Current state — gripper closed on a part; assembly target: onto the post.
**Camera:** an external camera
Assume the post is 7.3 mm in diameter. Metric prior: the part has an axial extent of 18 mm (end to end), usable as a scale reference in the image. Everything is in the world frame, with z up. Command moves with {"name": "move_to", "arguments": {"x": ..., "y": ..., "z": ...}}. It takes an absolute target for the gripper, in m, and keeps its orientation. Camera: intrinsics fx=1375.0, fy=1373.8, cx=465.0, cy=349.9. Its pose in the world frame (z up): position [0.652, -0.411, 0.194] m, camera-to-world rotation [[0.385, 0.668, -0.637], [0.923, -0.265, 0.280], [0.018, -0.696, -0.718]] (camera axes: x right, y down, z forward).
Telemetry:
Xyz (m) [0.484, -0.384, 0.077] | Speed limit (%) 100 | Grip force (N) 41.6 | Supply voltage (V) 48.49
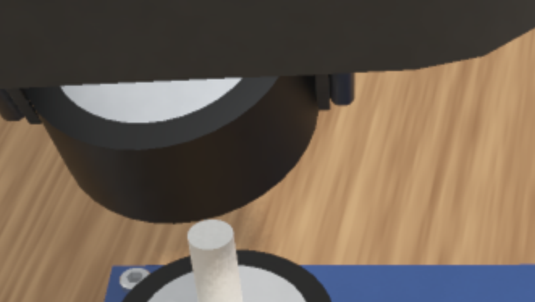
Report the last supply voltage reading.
48.49 V

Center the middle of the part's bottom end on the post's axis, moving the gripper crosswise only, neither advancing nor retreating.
{"name": "move_to", "arguments": {"x": 0.481, "y": -0.383, "z": 0.077}}

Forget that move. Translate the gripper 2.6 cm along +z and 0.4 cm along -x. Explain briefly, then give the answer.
Now at [0.484, -0.384, 0.077]
Move by [-0.004, 0.000, 0.026]
x: 0.484 - 0.004 = 0.480
y: -0.384 + 0.000 = -0.384
z: 0.077 + 0.026 = 0.103
Final answer: {"name": "move_to", "arguments": {"x": 0.480, "y": -0.384, "z": 0.103}}
